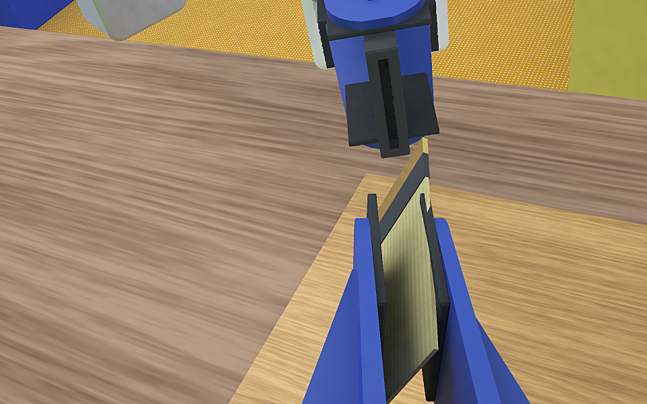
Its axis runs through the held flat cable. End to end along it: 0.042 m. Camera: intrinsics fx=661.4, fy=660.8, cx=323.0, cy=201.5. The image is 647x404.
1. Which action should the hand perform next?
Tilt the held flat cable's tail end 5° right and 4° towards the camera, pivoting on its tip. Roll it 30° counterclockwise, as seen from its tail end. Then guide it straight in.
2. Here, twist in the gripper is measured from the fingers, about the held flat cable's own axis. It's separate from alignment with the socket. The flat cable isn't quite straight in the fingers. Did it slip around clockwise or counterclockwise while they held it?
It slipped around clockwise, 20 degrees.
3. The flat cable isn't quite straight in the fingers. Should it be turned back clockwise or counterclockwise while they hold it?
It should be turned back counterclockwise, 20 degrees.
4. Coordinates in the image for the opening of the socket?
x=389, y=107
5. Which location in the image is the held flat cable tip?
x=399, y=179
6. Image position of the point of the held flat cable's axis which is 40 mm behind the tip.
x=401, y=371
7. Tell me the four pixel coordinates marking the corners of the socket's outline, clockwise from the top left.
x=377, y=60, x=387, y=59, x=399, y=149, x=390, y=150
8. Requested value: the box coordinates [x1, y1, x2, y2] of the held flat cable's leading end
[374, 137, 427, 216]
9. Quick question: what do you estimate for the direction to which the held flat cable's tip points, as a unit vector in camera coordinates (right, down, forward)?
[0.07, -0.71, 0.70]
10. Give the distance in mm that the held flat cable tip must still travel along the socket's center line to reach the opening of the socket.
24 mm
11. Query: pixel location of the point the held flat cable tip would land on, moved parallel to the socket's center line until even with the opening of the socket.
x=389, y=108
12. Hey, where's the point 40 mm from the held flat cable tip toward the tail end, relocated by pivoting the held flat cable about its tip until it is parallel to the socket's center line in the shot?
x=424, y=359
